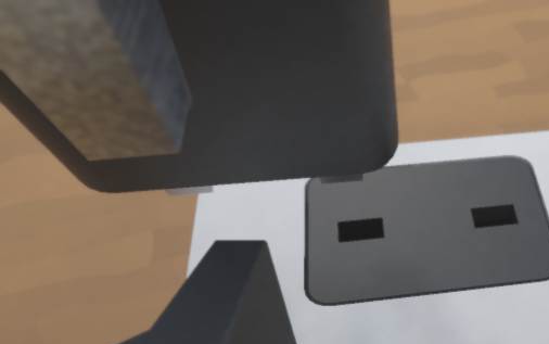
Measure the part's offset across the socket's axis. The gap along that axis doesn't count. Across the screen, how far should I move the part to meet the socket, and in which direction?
23.2 mm to the right
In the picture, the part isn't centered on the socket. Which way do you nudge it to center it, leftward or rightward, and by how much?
Rightward, 23.2 mm
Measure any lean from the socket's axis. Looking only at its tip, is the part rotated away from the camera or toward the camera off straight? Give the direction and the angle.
Away from the camera, 26°
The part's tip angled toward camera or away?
away
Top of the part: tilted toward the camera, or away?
Toward
